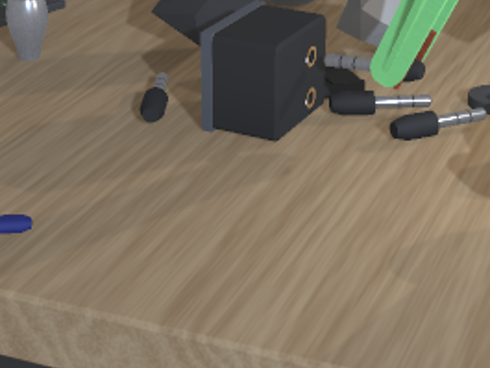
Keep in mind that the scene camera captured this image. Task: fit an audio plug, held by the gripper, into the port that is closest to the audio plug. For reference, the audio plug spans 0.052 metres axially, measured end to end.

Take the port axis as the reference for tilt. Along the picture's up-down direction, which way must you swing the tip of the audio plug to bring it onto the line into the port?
Upward

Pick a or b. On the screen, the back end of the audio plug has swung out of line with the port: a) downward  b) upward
b

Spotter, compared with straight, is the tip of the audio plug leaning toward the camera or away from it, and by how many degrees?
Away from the camera, 6°

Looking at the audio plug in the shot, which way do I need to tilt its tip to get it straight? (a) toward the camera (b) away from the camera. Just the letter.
a
